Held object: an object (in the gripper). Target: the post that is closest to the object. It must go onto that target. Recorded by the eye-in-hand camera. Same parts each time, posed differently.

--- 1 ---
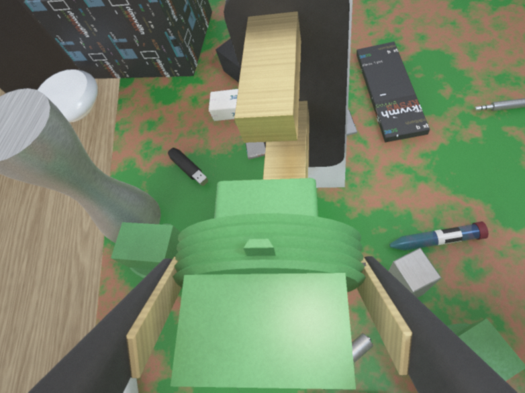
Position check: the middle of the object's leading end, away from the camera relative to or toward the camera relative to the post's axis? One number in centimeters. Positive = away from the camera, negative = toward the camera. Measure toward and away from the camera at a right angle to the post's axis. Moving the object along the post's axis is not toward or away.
-0.06
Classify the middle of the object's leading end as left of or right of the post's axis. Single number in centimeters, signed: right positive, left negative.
0.25
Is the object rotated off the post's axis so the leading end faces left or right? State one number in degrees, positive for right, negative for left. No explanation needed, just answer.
-3.0
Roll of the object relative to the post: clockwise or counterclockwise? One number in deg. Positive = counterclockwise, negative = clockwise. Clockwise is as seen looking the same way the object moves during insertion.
-4.5
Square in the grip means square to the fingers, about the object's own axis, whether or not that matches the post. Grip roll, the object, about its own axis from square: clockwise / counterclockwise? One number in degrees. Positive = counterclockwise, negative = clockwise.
4.9
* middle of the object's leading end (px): (269, 197)
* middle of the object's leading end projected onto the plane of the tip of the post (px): (274, 129)
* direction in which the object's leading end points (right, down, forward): [0.01, -0.88, 0.47]

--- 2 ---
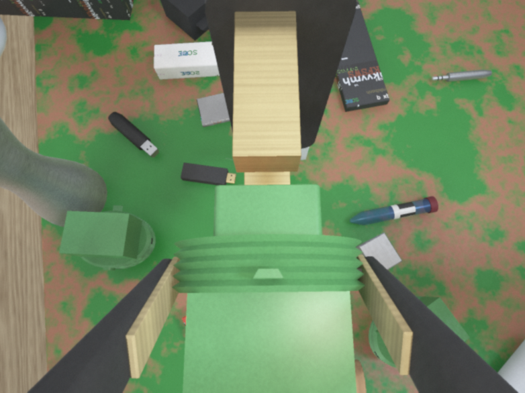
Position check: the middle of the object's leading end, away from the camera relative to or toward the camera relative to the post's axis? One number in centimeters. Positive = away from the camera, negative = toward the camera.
0.00
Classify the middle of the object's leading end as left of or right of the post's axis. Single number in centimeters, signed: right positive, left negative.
0.00
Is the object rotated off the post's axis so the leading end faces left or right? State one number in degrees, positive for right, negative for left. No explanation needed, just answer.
0.0
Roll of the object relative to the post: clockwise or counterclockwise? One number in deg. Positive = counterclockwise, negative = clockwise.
0.0
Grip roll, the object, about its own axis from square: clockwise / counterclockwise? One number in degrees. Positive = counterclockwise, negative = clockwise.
0.0
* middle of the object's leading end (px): (267, 195)
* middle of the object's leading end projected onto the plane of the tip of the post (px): (267, 164)
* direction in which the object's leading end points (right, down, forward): [-0.01, -0.96, 0.26]

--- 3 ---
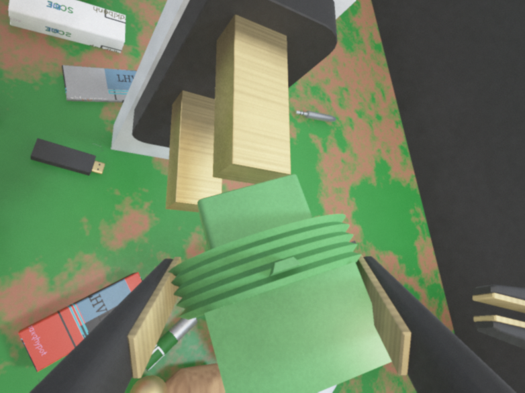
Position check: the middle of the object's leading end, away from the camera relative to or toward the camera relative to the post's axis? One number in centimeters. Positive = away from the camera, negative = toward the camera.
-0.11
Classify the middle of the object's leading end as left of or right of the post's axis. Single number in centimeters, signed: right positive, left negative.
-0.18
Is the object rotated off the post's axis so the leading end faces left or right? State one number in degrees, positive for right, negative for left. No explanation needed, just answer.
-17.7
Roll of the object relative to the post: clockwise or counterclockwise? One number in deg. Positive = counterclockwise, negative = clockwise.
23.2
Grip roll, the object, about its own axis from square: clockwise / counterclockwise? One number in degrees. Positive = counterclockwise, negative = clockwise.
-8.0
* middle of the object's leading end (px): (245, 199)
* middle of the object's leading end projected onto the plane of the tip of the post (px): (245, 174)
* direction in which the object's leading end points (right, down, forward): [-0.32, -0.91, 0.28]

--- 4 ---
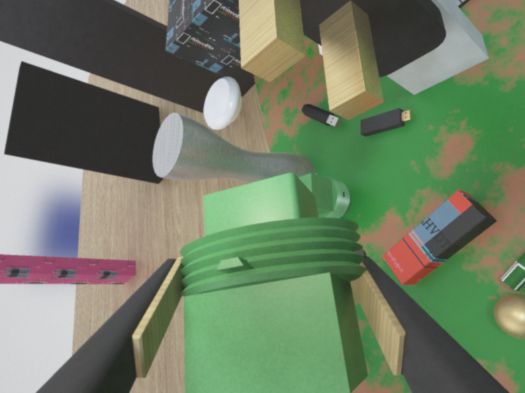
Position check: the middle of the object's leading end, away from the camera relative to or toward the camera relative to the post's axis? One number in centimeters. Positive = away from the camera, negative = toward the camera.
-0.61
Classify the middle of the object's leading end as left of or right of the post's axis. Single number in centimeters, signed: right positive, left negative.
-0.66
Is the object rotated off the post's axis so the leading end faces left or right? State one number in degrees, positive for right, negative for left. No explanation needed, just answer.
-3.1
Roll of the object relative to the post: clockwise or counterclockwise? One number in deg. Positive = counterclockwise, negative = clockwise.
-26.7
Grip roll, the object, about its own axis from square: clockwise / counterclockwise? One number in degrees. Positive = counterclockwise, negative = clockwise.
22.3
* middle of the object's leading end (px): (261, 196)
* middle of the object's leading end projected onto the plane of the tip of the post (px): (254, 52)
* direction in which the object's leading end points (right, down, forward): [-0.10, -0.92, 0.37]

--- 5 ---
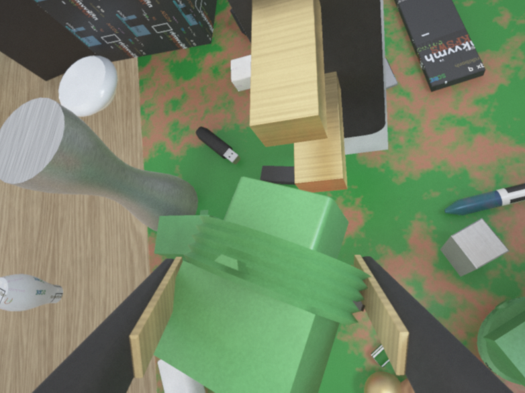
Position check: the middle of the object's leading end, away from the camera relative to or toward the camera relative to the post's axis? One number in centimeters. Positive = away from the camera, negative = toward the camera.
0.77
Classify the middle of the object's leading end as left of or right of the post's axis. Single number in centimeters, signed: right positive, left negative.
0.16
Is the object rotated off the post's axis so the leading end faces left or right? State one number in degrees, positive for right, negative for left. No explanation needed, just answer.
20.5
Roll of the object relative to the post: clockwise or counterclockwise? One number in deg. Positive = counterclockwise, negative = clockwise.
5.0
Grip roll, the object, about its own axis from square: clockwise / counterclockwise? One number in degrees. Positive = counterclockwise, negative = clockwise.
24.1
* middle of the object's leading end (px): (296, 199)
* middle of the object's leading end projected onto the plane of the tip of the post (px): (295, 143)
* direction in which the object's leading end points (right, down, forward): [0.35, -0.91, 0.22]

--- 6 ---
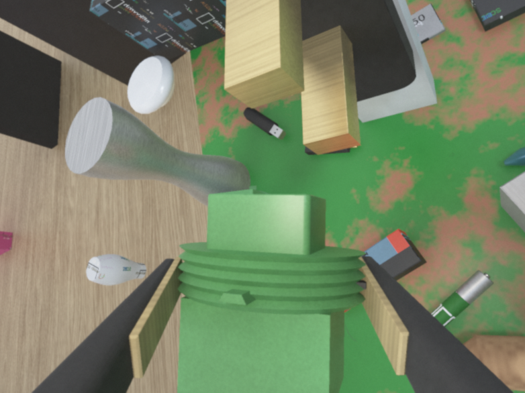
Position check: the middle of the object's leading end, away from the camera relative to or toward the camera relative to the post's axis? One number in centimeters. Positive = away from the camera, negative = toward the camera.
0.29
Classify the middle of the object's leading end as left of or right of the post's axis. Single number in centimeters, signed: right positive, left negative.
0.13
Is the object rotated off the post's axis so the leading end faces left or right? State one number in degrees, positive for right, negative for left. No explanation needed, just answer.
2.1
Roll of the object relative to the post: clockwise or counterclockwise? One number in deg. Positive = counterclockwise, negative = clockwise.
-13.7
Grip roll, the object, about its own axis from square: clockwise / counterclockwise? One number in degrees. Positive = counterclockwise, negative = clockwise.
19.2
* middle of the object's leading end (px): (270, 196)
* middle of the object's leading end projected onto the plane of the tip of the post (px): (268, 94)
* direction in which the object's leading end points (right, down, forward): [0.03, -1.00, 0.06]

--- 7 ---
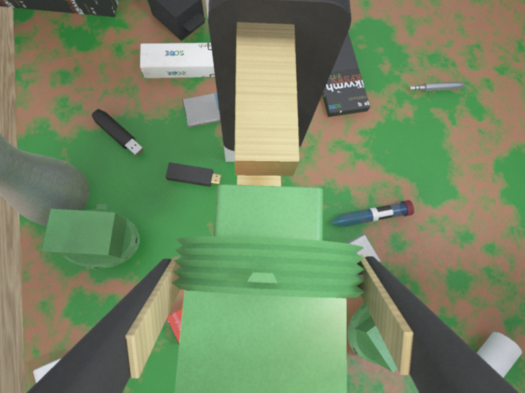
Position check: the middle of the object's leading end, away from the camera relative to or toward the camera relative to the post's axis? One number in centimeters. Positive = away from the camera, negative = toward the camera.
-0.69
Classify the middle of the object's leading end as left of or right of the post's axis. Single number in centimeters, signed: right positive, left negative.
0.16
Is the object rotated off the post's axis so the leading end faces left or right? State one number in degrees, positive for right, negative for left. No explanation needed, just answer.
3.2
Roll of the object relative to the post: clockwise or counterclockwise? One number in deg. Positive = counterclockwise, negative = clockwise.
6.6
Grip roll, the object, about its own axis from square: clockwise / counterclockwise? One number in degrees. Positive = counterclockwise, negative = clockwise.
2.5
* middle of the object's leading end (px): (271, 195)
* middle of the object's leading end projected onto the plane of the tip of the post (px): (270, 161)
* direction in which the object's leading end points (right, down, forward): [0.05, -0.97, 0.23]

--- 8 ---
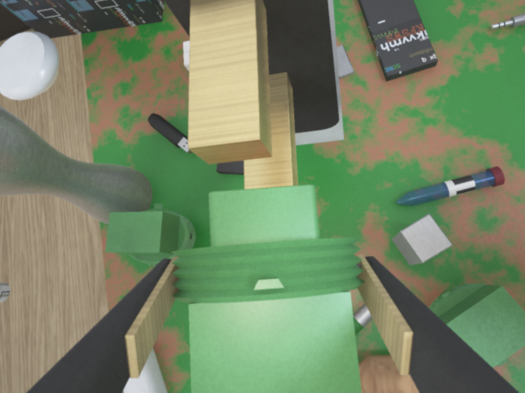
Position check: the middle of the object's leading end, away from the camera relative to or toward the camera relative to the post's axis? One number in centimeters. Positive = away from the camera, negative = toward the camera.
0.84
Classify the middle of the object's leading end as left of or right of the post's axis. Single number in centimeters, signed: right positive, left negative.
0.85
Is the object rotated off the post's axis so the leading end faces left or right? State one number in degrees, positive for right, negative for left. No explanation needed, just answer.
-2.2
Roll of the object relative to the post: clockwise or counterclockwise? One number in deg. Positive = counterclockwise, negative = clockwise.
-13.2
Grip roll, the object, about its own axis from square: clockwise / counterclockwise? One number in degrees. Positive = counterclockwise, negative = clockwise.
-0.1
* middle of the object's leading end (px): (262, 195)
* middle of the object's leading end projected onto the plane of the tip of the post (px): (261, 161)
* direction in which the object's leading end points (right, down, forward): [-0.07, -0.98, 0.19]
